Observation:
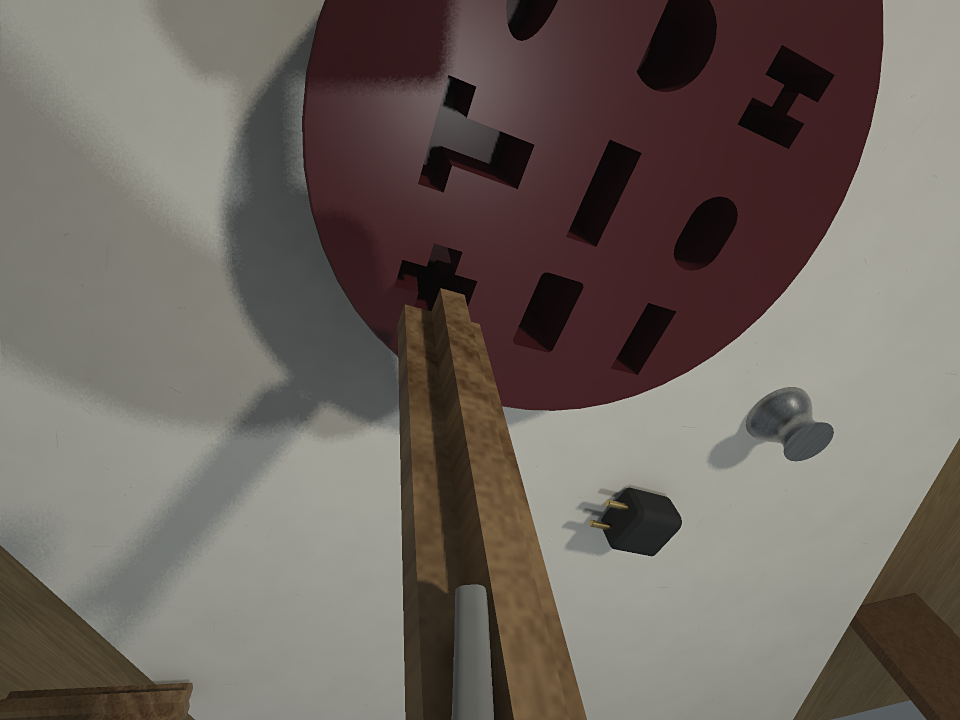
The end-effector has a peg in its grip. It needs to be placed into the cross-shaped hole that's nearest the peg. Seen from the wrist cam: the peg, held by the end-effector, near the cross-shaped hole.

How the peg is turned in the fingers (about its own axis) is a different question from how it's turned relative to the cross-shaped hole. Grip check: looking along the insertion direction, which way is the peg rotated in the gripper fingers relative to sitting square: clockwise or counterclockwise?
Clockwise

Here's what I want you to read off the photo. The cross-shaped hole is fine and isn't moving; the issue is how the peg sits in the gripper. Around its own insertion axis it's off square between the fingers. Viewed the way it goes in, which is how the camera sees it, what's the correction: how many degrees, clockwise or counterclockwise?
26 degrees counterclockwise

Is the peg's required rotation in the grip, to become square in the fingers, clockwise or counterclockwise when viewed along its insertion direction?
Counterclockwise

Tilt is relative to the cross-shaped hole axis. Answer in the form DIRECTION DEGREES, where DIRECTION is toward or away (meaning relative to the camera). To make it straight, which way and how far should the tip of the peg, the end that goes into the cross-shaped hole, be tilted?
away 5

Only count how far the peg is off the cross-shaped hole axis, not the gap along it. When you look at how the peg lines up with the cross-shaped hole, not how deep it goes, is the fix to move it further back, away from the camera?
No

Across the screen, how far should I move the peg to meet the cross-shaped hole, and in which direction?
1.4 mm to the right

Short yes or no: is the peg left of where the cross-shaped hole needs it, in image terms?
Yes
